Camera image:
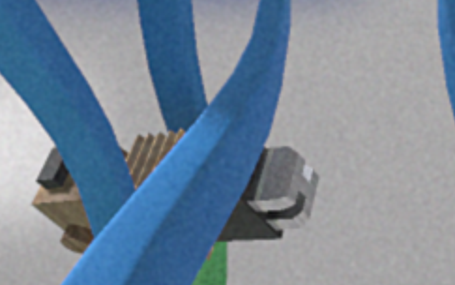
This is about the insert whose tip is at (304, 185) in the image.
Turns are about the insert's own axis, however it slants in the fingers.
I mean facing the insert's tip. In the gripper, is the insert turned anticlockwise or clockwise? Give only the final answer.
anticlockwise

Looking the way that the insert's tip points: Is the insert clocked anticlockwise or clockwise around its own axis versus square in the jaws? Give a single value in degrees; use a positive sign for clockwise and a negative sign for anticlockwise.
29

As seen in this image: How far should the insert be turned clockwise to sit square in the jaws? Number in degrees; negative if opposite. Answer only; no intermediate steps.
29

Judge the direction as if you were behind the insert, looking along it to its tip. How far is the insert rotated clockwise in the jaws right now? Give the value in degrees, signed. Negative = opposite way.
29
